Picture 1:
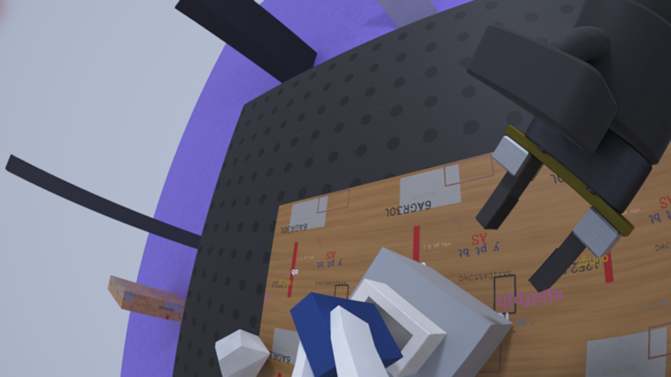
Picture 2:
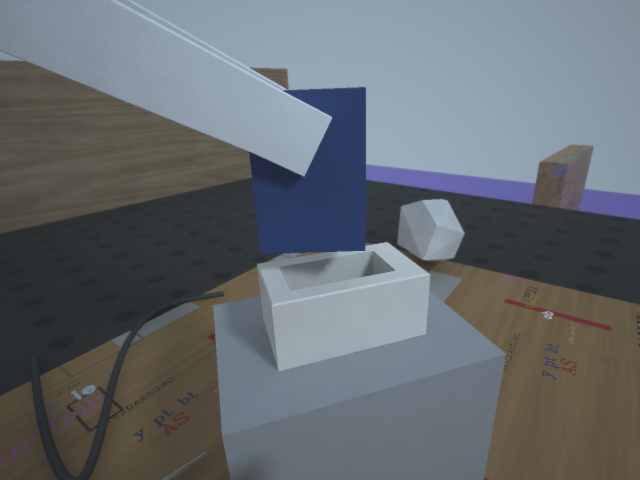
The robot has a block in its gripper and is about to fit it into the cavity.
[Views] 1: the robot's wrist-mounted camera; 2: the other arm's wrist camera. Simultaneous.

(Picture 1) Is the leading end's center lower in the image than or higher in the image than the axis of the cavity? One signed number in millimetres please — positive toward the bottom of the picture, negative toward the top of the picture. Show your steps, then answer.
Leading end at (378,337), cavity at (380,327)
Gap along the axis ≈ 11.6 mm
Pushed straight in, it lands at (388,337)
Its miss has a component of 9.1 px toward the bottom of the picture
Scale that way ≈ 1.58 px/mm
Offset = 9.1 / 1.58 = 5.8 mm
So: +5.8

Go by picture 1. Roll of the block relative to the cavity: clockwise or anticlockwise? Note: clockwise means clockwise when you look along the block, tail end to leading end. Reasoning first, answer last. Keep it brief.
Across its leading end, its midline runs from (364,311) to (392,364)
Matched to the cavity, that would run from (358,317) to (399,357)
So it's rolled about 18° clockwise
So: Clockwise

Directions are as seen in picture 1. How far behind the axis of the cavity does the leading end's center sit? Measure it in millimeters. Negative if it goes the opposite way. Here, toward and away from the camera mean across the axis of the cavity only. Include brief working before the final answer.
Picture 1: leading end at (378,337), cavity at (380,327)
Picture 2: leading end at (314,243), cavity at (336,268)
Let g be the gap along the axis, d the offset away from picture 1's camera, and s the offset downward in picture 1
s ≈ 5.8 mm
In picture 1 it looks 1.0 mm out along the axis: 0.53 g + 0.85 d - 0.02 s = 1.0
In picture 2 it looks 9.6 mm out along the axis: 0.9 g + 0.37 d + 0.24 s = 9.6
Solving: g = 11.5 mm, d = -5.9 mm
So: -5.9

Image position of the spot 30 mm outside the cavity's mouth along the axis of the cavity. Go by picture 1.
(351,326)

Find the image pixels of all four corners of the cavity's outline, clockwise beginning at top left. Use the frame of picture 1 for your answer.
(368,295), (413,335), (393,361), (351,320)

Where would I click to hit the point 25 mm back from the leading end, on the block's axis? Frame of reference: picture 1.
(351,336)

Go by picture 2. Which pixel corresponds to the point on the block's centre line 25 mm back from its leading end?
(310,178)

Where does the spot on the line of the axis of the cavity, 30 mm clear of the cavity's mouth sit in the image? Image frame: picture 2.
(333,194)

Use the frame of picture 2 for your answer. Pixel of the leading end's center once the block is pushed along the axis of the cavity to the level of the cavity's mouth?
(315,271)

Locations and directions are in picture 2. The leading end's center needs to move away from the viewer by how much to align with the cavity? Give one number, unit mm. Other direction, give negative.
+1.5

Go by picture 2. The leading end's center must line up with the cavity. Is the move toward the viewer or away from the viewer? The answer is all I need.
Away
